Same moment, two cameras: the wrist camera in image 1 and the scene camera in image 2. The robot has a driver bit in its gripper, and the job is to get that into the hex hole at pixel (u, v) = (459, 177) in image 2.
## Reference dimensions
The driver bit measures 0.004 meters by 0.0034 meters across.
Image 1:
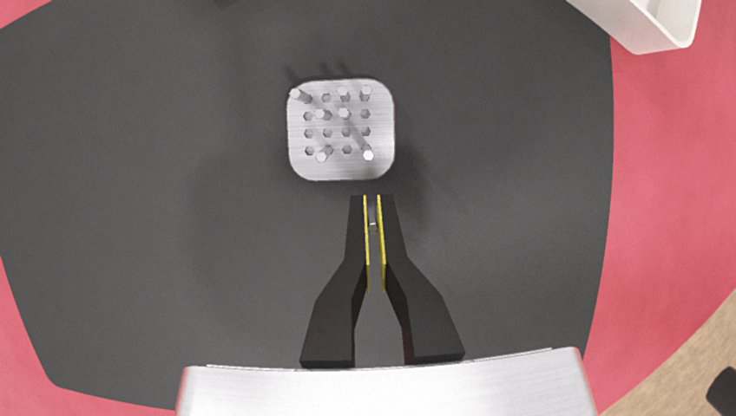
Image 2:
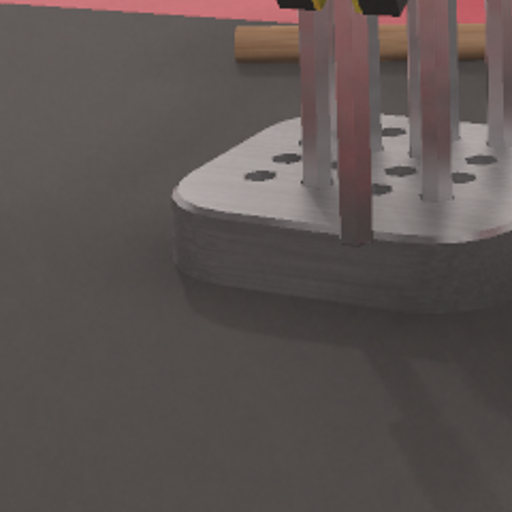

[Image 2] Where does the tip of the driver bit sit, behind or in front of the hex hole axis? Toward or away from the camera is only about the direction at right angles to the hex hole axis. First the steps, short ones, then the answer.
Tip at (356, 240), hex hole at (459, 177)
Gap along the axis ≈ 2.8 mm
Pushed straight in, it lands at (356, 266)
Its miss has a component of 84.8 px toward the viewer
Scale that way ≈ 3.04 px/mm
Offset = 84.8 / 3.04 = 27.9 mm
Final answer: In front
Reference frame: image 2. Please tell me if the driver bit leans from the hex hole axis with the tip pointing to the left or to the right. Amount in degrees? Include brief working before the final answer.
Tip at (356, 240)
20 mm back along its center line: (351, 54)
If it were straight, that would be at (351, 54)
The difference has a component of 0.0 px to the left
At about 9.57 px/mm, that's 0.0 / 9.57 = 0.0 mm
Its back end leans asin(0.0 / 20) = 0° that way
Final answer: 0°
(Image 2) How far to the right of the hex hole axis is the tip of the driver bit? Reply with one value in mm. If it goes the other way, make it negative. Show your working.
Tip at (356, 240), hex hole at (459, 177)
Gap along the axis ≈ 2.8 mm
Pushed straight in, it lands at (356, 266)
Its miss has a component of 104.5 px to the left
Scale that way ≈ 8.78 px/mm
Offset = 104.5 / 8.78 = 11.9 mm
Final answer: -11.9
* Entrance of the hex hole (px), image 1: (365, 131)
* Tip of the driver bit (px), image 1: (369, 203)
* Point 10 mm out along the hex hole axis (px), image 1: (366, 131)
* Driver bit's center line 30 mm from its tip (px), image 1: (371, 223)
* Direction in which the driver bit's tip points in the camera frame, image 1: [-0.03, -0.23, 0.97]
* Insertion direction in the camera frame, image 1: [-0.03, -0.23, 0.97]
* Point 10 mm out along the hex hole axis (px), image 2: (458, 97)
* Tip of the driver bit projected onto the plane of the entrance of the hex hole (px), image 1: (368, 202)
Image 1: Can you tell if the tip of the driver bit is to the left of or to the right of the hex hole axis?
Right
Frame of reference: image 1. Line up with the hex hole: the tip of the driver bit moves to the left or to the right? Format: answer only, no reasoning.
Left
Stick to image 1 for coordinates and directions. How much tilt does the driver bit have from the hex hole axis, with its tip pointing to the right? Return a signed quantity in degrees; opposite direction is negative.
0
